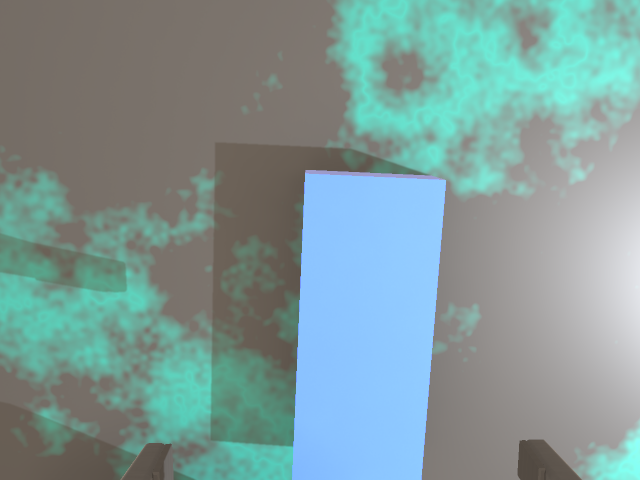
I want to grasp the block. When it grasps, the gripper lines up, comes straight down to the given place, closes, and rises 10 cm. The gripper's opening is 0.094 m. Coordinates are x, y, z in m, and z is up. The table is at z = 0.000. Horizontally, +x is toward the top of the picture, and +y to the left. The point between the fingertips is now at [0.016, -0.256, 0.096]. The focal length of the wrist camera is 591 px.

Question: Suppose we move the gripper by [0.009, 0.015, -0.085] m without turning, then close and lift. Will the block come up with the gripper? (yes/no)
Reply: no

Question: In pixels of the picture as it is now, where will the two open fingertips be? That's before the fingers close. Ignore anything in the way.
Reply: [183, 328] and [412, 327]

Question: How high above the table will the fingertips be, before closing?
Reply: 0.011 m
